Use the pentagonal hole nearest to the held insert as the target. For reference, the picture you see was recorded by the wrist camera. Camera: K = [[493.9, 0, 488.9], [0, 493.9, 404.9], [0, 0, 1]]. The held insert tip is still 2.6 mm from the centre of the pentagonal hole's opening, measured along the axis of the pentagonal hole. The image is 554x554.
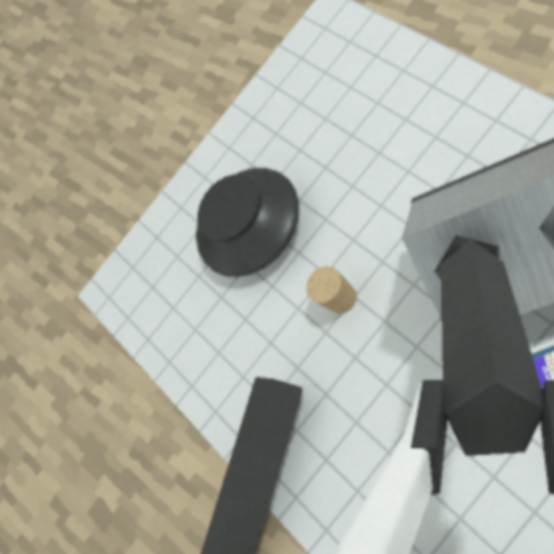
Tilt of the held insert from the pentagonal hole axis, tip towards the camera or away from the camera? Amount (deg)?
Away, 1 degree
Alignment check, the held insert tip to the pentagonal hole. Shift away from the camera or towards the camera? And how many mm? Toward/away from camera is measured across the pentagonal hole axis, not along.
Towards, 0.8 mm
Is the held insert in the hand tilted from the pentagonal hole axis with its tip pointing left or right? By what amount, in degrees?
Left, 3 degrees
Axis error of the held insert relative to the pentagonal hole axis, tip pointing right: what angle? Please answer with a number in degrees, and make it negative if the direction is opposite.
-3
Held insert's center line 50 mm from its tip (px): x=477, y=307
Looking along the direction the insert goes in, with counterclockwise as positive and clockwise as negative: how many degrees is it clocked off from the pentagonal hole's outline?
-21°
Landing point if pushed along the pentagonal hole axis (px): x=472, y=270
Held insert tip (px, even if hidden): x=472, y=272
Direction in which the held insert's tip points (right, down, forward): [-0.09, -0.59, 0.80]
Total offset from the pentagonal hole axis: 1.4 mm
